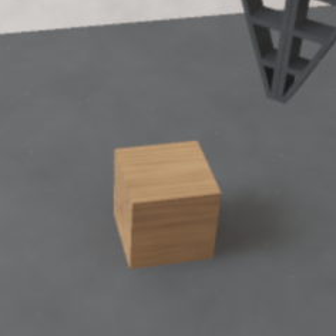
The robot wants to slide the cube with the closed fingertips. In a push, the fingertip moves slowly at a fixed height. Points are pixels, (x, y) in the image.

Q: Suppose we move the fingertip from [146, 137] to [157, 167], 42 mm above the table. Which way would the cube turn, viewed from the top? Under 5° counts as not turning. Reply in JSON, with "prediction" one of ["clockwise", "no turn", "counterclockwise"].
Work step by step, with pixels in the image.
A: In the image, it goes mostly down.
The center of mass is at [163, 204]. Projected to the push's height, it's at [165, 185].
The push's line passes through the center of mass.
Pushing down, through the center of mass, slides it with almost no turn.
Answer: {"prediction": "no turn"}
